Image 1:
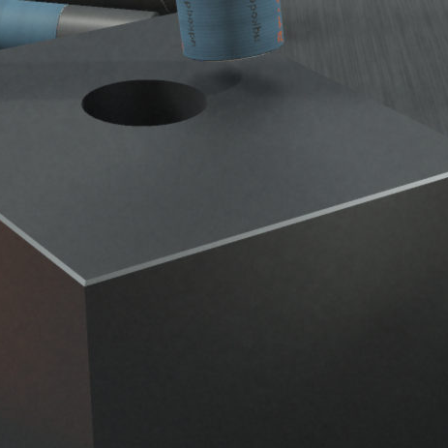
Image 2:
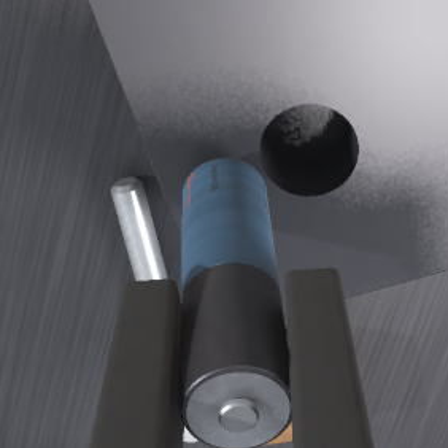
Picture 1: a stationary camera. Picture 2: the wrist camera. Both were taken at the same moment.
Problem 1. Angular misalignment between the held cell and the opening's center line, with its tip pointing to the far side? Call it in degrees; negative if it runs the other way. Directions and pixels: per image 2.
-9
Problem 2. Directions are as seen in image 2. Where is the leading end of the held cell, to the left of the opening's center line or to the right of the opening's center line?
Left
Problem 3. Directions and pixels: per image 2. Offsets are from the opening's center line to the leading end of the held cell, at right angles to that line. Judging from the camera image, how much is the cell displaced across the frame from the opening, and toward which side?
14 mm toward the left
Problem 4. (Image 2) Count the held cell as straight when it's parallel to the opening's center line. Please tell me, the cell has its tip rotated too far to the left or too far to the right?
Too far to the left.
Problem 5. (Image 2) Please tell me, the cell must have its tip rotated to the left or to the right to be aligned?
To the right.
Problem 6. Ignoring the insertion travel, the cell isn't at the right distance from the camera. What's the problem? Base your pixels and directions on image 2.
It's too far from the camera.
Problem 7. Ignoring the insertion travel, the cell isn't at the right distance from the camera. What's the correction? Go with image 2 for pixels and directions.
Bring it closer to the camera.
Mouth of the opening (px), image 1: (144, 102)
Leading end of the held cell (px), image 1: (234, 49)
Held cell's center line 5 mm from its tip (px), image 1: (229, 14)
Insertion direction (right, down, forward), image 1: [-0.01, 0.86, 0.52]
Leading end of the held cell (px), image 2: (224, 193)
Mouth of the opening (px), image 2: (309, 151)
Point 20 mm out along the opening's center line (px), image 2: (313, 199)
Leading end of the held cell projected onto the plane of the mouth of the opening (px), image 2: (225, 184)
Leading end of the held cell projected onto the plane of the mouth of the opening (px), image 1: (234, 76)
